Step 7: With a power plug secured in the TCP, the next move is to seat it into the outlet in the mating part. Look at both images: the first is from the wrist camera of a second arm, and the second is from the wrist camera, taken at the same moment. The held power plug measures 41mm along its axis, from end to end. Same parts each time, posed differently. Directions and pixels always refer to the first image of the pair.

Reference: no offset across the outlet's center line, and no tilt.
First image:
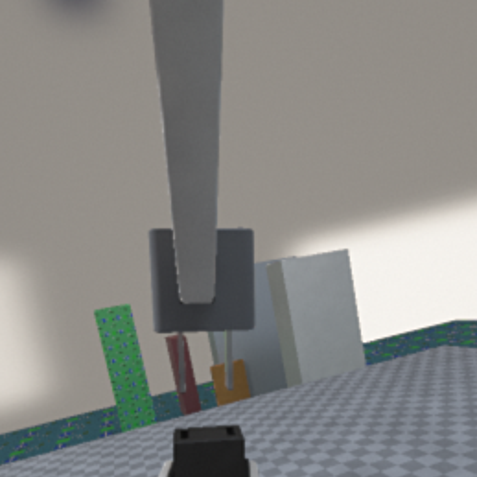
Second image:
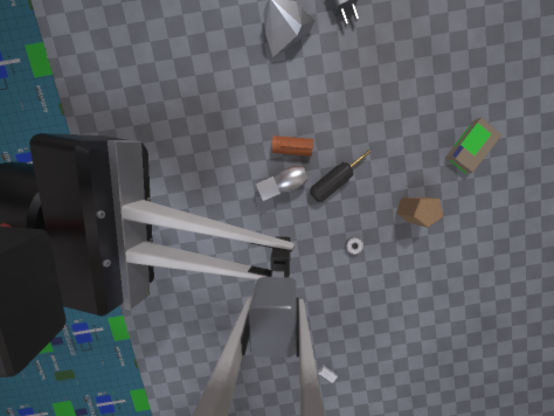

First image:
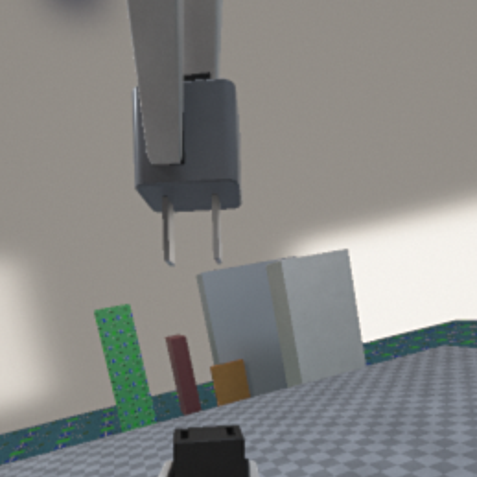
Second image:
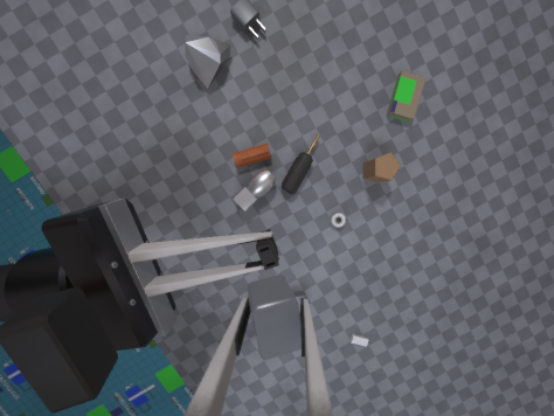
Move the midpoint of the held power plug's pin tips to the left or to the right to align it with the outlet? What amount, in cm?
right, 0.2 cm
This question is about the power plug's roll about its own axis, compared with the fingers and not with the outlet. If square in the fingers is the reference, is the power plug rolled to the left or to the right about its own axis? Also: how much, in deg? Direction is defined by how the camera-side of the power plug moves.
right, 9°
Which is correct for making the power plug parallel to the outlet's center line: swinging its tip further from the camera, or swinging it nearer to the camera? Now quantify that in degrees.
further, 9°
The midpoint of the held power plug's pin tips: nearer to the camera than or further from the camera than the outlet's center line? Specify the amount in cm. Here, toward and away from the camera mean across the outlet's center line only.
0.0 cm
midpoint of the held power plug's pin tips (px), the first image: (193, 263)
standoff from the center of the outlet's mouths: 4.6 cm

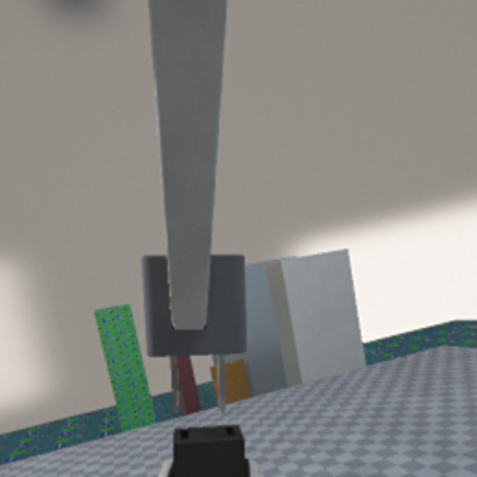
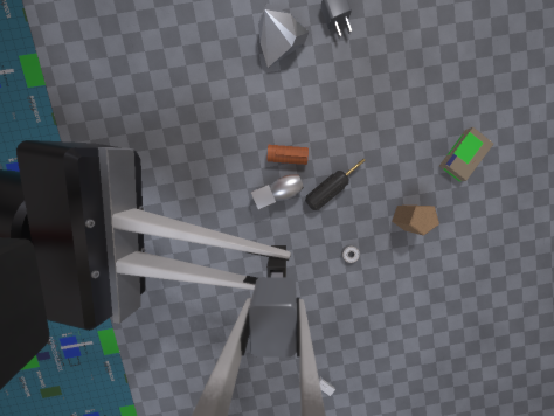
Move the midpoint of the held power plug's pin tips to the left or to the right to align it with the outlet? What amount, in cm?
right, 0.2 cm
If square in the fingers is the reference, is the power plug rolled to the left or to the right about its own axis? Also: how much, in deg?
0°
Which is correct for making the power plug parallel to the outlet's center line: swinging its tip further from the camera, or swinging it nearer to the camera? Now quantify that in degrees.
0°
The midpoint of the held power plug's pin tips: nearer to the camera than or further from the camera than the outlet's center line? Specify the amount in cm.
further, 0.1 cm
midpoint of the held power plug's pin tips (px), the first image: (199, 409)
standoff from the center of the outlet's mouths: 0.6 cm

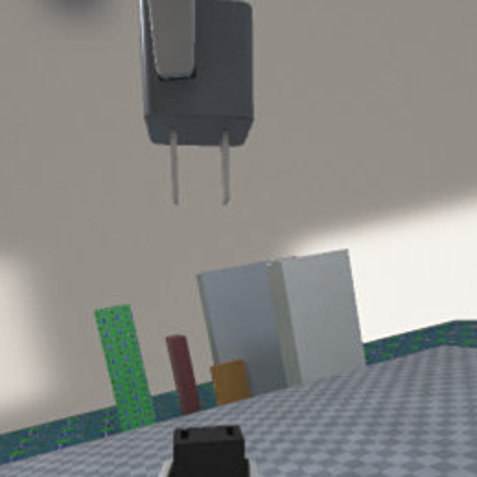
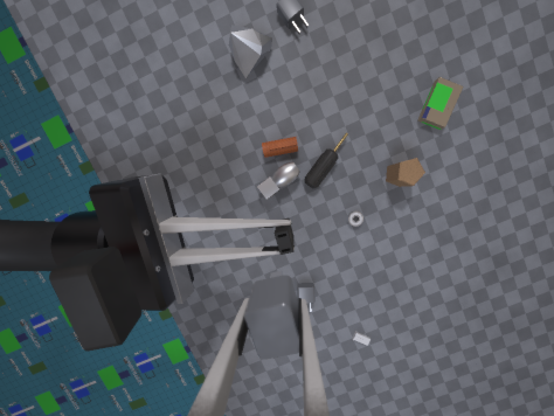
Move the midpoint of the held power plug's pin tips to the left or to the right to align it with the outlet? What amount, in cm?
0.0 cm
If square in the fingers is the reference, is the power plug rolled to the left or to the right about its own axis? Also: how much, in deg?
right, 14°
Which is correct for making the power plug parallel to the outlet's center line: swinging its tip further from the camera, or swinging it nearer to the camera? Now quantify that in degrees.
0°
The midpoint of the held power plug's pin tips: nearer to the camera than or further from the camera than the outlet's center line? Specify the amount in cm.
0.0 cm
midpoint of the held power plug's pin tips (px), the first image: (201, 203)
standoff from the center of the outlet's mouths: 6.1 cm

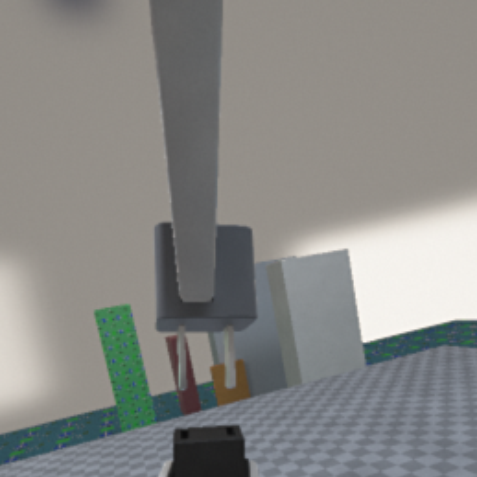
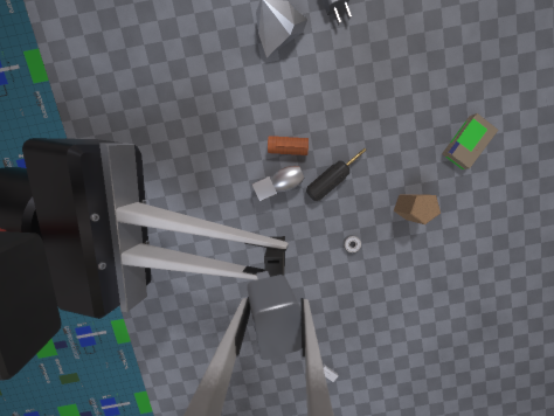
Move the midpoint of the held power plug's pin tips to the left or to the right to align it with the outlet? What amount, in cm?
0.0 cm
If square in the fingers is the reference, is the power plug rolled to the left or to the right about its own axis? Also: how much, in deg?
right, 6°
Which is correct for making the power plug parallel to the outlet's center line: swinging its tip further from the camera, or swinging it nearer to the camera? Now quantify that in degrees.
further, 16°
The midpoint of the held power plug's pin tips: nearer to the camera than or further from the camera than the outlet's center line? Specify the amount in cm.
nearer, 0.5 cm
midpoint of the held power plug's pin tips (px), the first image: (207, 389)
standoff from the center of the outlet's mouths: 1.4 cm
